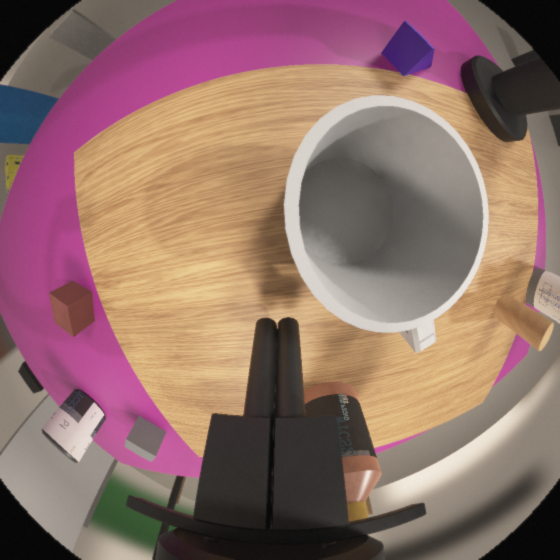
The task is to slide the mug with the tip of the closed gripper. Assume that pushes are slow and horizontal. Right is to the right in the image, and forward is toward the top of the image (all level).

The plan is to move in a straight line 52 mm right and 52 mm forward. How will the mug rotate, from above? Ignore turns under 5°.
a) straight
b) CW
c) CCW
c

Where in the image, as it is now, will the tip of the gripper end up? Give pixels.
(368, 244)

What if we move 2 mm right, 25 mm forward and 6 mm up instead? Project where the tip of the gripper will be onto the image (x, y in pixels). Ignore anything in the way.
(281, 293)

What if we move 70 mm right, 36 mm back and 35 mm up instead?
(388, 399)

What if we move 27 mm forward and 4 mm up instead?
(276, 288)
